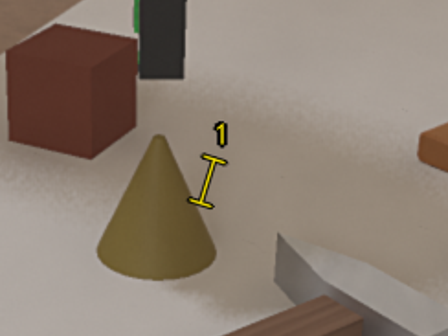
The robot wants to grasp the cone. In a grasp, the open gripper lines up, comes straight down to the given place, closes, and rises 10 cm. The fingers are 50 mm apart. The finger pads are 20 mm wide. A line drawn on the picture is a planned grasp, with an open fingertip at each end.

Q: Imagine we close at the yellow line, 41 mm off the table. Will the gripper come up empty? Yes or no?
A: Yes
